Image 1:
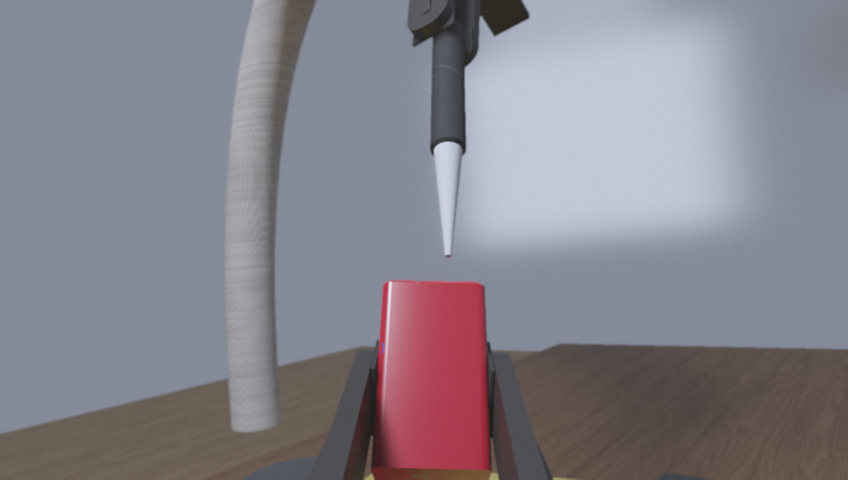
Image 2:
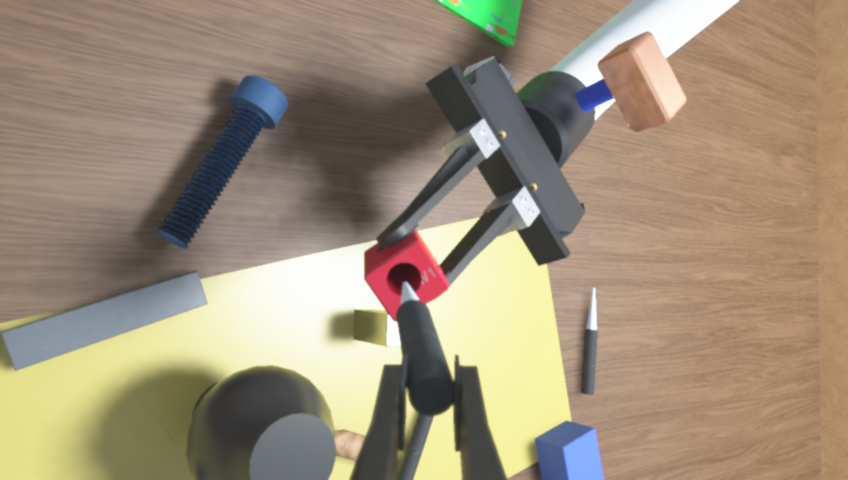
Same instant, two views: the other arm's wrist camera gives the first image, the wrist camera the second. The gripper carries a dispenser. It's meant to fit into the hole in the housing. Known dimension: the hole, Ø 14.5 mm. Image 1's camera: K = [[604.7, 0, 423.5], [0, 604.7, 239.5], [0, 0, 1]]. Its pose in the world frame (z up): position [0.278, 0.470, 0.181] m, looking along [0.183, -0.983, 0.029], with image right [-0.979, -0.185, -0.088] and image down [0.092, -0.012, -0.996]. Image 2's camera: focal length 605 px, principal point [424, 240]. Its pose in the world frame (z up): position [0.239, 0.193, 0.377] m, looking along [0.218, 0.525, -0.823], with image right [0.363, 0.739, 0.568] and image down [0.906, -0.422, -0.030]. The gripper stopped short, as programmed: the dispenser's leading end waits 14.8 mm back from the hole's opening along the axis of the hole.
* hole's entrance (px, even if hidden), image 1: [440, 305]
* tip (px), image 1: [448, 255]
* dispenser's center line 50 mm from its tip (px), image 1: [448, 123]
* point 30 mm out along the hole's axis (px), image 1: [441, 212]
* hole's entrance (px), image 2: [404, 279]
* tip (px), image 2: [405, 284]
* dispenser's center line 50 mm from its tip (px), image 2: [416, 327]
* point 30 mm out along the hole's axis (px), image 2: [409, 300]
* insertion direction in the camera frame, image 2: [-0.10, -0.20, 0.98]
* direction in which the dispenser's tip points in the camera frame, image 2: [-0.10, -0.20, 0.98]
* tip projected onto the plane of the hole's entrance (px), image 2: [402, 274]
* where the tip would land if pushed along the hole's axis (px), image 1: [448, 304]
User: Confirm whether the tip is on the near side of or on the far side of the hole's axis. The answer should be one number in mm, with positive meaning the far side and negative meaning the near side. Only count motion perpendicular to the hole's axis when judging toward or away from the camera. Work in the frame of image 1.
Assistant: -0.7
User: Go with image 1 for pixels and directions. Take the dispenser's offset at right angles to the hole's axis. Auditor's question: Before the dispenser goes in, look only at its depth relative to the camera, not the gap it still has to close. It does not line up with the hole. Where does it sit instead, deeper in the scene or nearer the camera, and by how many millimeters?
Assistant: Nearer the camera, 0.7 mm
